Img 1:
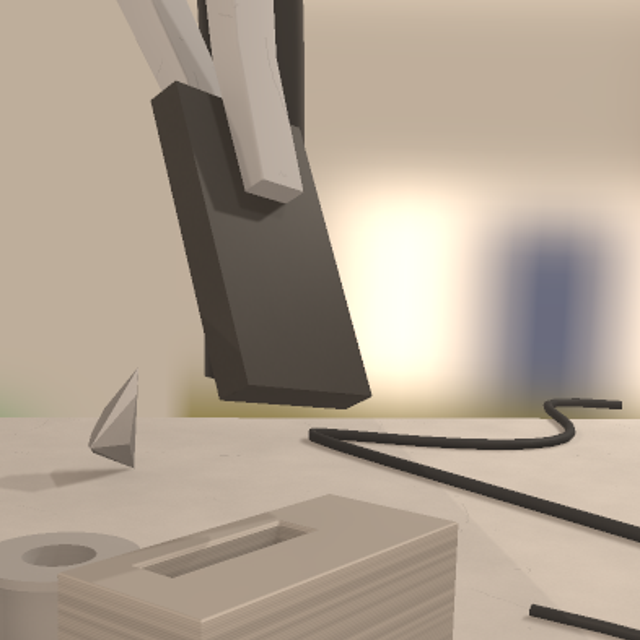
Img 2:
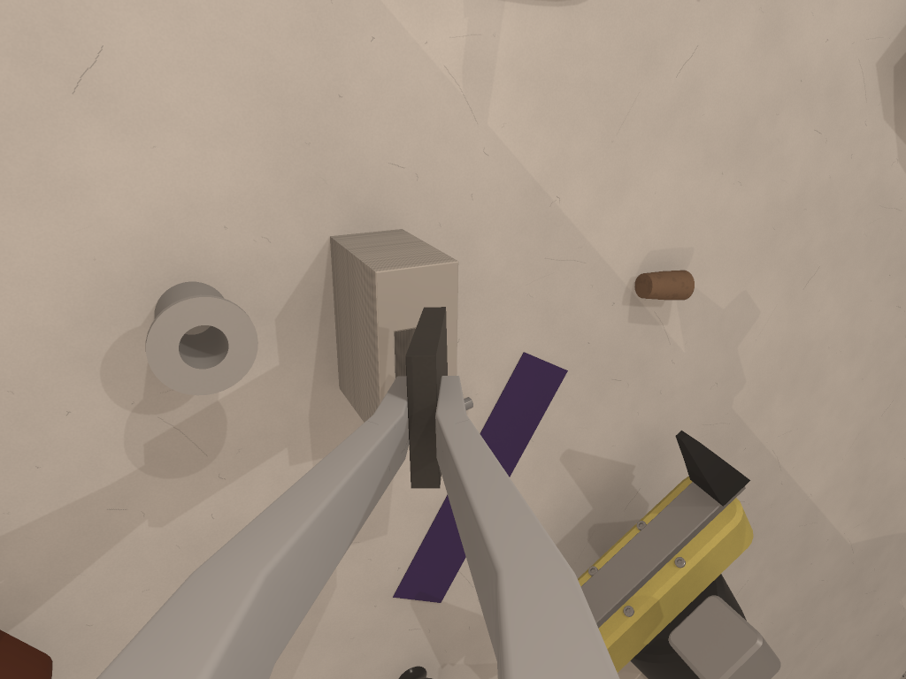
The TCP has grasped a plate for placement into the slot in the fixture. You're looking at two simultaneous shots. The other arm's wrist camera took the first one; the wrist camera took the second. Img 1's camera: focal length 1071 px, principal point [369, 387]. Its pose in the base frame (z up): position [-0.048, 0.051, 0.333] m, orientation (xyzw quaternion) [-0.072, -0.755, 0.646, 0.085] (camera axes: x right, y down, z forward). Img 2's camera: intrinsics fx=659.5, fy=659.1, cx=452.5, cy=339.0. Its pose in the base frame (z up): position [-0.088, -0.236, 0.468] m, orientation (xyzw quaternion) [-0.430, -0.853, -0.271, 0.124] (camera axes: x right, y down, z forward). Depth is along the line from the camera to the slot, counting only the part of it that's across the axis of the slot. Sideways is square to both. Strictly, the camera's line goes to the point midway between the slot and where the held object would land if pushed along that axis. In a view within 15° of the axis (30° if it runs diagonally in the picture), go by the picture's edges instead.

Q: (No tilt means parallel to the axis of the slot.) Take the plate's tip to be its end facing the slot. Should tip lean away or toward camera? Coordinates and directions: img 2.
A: toward

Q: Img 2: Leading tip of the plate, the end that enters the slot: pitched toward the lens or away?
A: Away

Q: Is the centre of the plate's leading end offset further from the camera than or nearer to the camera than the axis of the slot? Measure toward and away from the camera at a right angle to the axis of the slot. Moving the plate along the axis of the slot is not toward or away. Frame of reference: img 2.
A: Nearer

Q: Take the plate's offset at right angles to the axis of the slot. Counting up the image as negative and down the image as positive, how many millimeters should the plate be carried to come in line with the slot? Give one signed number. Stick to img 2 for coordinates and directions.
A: +11 mm

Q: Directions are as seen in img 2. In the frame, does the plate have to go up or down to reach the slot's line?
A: It has to go down in the frame.
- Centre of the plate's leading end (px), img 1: [300, 398]
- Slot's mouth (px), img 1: [230, 546]
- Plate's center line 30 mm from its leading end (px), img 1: [260, 238]
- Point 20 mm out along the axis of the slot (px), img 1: [232, 422]
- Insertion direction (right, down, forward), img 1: [-0.03, 0.99, 0.15]
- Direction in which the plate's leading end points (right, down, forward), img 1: [0.25, 0.93, -0.27]
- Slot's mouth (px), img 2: [406, 374]
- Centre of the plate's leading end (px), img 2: [436, 357]
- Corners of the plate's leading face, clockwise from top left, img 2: [423, 307], [446, 306], [448, 406], [427, 406]
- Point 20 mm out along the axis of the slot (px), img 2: [430, 400]
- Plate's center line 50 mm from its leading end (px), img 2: [424, 415]
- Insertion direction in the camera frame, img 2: [-0.44, -0.36, 0.82]
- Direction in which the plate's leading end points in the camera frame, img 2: [0.03, -0.24, 0.97]
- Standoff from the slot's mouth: 22 mm
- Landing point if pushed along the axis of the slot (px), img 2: [408, 332]
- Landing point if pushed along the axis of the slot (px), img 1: [297, 527]

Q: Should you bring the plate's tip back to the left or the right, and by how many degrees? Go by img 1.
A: The left, 14°

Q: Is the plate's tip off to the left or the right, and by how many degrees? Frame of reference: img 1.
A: The right, 14°
